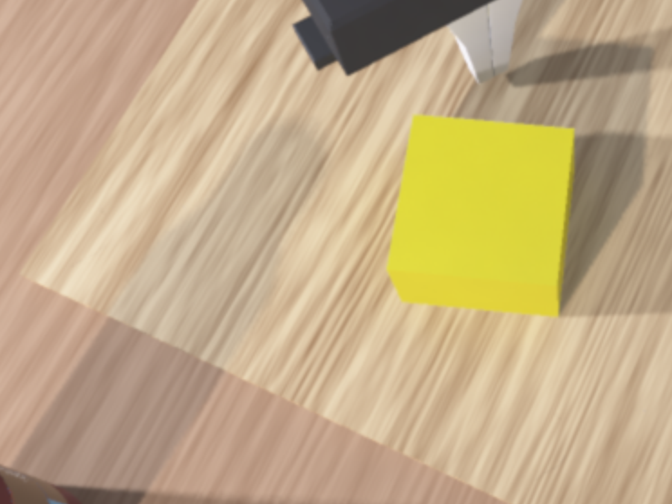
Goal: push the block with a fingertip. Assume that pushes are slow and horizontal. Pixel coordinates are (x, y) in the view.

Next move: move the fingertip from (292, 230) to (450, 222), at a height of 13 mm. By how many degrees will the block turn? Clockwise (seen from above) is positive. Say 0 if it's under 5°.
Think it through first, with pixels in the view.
In the view, it goes mostly right.
The center of mass is at (486, 216). Projected to the push's height, it's at (487, 221).
The push's line passes through the center of mass.
Pushing right, through the center of mass, slides it with almost no turn.
Answer: 0
